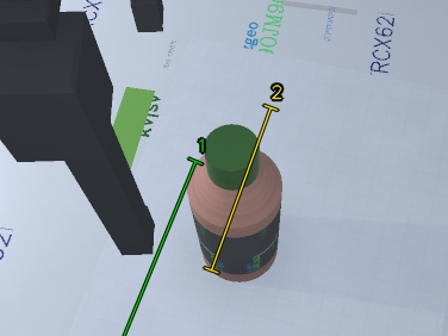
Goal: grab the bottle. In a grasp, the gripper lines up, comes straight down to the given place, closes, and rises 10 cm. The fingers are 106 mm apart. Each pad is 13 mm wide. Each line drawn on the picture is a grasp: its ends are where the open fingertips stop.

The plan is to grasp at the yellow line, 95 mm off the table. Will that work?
Yes
